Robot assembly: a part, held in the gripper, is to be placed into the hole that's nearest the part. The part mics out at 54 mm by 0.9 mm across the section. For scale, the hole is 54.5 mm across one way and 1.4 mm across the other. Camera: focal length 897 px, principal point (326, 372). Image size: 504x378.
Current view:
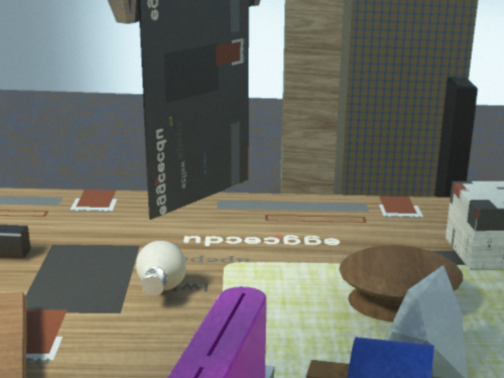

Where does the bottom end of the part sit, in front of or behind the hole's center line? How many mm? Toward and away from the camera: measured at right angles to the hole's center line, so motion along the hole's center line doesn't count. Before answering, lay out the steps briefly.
Lower end at (202, 198), hole at (227, 322)
Gap along the axis ≈ 47.4 mm
Pushed straight in, it lands at (204, 323)
Its miss has a component of 1.6 px toward the viewer
Scale that way ≈ 1.19 px/mm
Offset = 1.6 / 1.19 = 1.3 mm
Answer: 1.3 mm in front
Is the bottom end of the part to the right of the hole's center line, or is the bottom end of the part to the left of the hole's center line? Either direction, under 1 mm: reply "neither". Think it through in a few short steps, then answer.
Lower end at (202, 198), hole at (227, 322)
Gap along the axis ≈ 47.4 mm
Pushed straight in, it lands at (204, 323)
Its miss has a component of 22.9 px to the left
Scale that way ≈ 2.74 px/mm
Offset = 22.9 / 2.74 = 8.4 mm
Answer: left
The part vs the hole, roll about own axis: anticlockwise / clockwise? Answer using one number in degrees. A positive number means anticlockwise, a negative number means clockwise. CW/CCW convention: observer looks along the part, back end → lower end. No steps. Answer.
-22
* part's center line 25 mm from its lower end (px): (200, 125)
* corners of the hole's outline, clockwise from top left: (241, 293), (245, 294), (211, 354), (207, 354)
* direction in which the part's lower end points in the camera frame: [-0.05, 0.87, 0.48]
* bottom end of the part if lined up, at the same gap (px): (226, 198)
